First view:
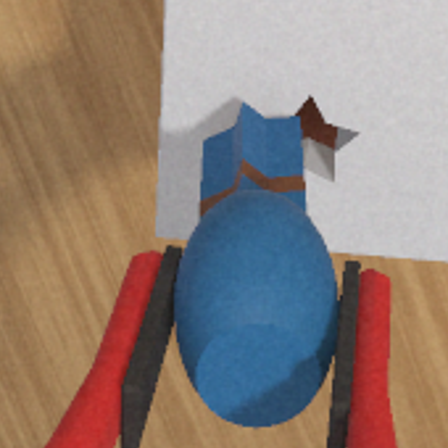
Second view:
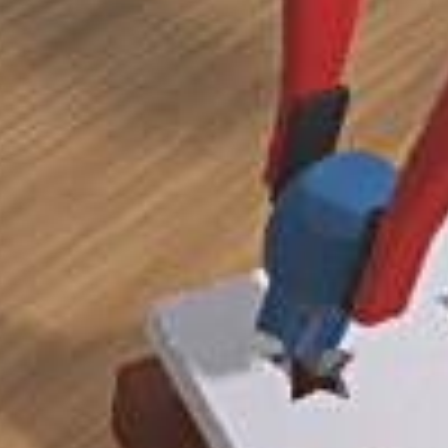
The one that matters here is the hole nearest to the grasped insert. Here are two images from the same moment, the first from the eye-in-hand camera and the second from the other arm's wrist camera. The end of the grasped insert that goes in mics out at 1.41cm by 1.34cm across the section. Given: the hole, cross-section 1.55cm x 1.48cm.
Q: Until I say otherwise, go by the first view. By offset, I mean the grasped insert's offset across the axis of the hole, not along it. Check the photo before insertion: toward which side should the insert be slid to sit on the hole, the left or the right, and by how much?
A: The right, 7 mm
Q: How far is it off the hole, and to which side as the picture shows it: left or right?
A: 7 mm to the left
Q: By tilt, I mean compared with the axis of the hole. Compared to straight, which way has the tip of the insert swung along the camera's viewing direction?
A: Toward the camera
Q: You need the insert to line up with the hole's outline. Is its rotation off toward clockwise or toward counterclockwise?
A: It's off toward counterclockwise.
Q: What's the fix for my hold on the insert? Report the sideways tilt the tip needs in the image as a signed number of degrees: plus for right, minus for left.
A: 9°
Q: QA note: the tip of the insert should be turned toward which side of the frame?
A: Right
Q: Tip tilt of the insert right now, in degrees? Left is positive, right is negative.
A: +9°
